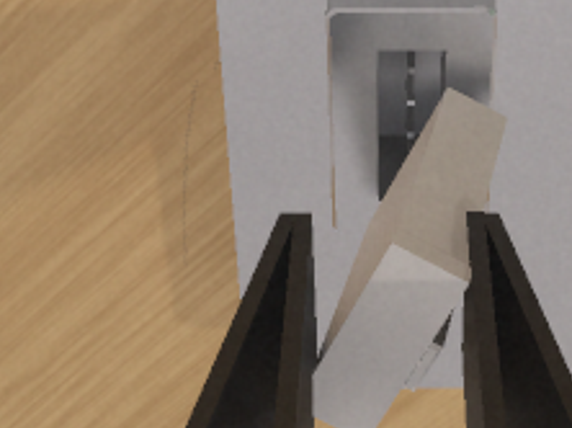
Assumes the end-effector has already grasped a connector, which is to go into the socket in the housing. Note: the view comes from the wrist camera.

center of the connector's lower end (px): [436, 170]
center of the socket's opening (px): [411, 128]
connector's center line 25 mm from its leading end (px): [383, 332]
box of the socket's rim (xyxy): [376, 50, 446, 201]
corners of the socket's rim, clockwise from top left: [376, 50], [446, 50], [442, 200], [378, 201]
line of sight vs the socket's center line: 40 deg
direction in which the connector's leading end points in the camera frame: [0.21, -0.40, 0.89]
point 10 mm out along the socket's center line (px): [412, 195]
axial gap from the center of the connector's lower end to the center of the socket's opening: 0.0029 m
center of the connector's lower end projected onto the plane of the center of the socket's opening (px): [435, 152]
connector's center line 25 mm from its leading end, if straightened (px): [445, 363]
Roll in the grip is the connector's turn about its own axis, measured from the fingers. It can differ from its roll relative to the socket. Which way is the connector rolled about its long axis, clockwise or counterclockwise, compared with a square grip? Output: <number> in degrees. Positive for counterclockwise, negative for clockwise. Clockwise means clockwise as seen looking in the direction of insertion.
-25
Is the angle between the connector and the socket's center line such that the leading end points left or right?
right
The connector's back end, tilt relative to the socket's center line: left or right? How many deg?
left, 12 deg
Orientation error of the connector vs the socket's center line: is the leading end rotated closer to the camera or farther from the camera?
farther
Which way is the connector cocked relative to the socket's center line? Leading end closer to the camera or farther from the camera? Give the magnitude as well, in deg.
farther, 7 deg
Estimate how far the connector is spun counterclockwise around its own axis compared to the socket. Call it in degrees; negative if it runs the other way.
-24
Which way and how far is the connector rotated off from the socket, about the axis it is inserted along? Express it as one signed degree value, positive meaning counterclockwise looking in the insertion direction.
-24°
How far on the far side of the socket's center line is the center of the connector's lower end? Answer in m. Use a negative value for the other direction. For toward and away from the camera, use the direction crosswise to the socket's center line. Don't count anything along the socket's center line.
0.0033
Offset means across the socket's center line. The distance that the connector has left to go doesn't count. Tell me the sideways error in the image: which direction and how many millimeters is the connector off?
Right, 2.5 mm
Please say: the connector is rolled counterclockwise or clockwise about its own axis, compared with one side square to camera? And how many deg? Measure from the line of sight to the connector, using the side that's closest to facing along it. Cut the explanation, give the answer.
clockwise, 10 deg
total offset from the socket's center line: 0.0041 m
